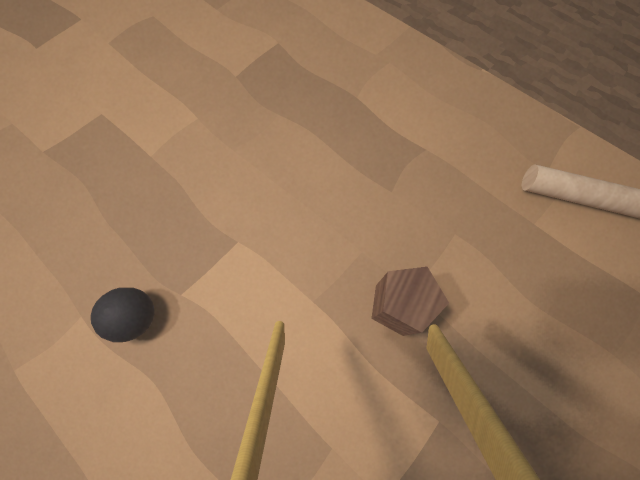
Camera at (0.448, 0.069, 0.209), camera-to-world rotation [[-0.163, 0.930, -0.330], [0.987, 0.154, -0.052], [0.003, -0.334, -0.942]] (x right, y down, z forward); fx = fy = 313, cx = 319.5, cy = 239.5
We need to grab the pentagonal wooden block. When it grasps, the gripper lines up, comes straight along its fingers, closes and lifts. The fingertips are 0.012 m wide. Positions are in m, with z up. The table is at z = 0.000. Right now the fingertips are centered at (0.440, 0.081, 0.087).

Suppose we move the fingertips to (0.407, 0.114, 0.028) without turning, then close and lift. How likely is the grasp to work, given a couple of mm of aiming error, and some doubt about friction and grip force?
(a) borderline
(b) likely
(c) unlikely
b

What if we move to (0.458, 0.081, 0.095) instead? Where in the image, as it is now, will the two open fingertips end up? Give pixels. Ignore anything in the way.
(272, 388) and (431, 391)

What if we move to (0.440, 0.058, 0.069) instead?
(237, 326) and (360, 329)
